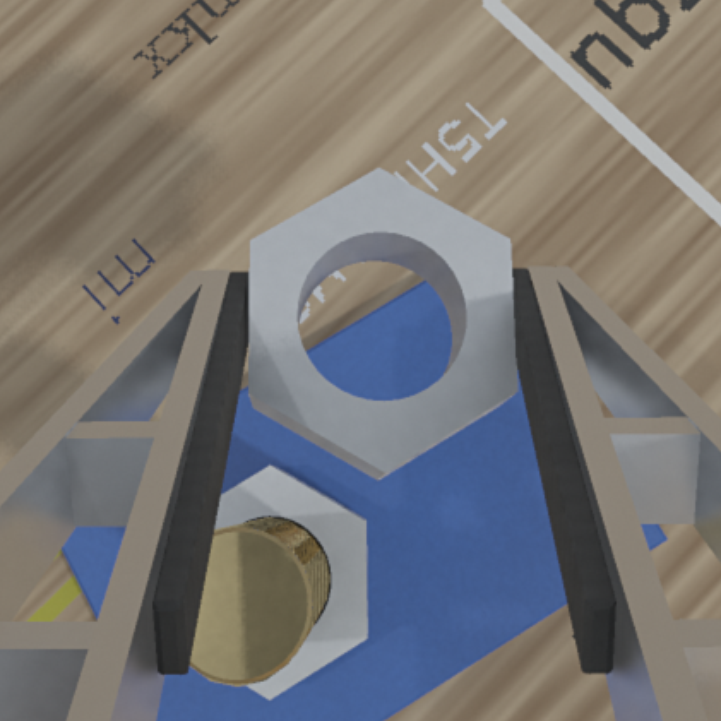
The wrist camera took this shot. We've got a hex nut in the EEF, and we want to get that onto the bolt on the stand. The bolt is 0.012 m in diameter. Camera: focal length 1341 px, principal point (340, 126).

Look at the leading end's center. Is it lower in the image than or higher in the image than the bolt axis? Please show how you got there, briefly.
Leading end at (375, 336), bolt at (237, 604)
Gap along the axis ≈ 2.3 mm
Pushed straight on, it lands at (375, 340)
Its miss has a component of 264.6 px toward the top of the picture
Scale that way ≈ 13.0 px/mm
Offset = 264.6 / 13.0 = 20.4 mm
=> Higher
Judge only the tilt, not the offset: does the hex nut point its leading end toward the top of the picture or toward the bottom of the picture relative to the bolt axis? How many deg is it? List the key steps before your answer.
Leading end at (375, 336)
10 mm back along its center line: (381, 315)
If it were straight, that would be at (374, 321)
The difference has a component of 6.0 px toward the top of the picture
At about 13.82 px/mm, that's 6.0 / 13.82 = 0.4 mm
Its rear end leans asin(0.4 / 10) = 2° that way, so its leading end points toward the bottom of the picture
=> Down, 2°
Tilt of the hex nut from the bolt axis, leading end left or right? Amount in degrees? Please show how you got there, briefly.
Leading end at (375, 336)
10 mm back along its center line: (381, 315)
If it were straight, that would be at (374, 321)
The difference has a component of 7.6 px right
At about 13.8 px/mm, that's 7.6 / 13.8 = 0.6 mm
Its rear end leans asin(0.6 / 10) = 3° that way, so its leading end points left
=> Left, 3°
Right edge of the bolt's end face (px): (311, 605)
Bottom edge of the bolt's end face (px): (236, 684)
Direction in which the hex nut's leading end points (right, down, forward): [-0.03, 0.31, 0.95]
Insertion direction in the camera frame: [0.03, 0.26, 0.96]
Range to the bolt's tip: 11.1 cm
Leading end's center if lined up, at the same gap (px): (234, 607)
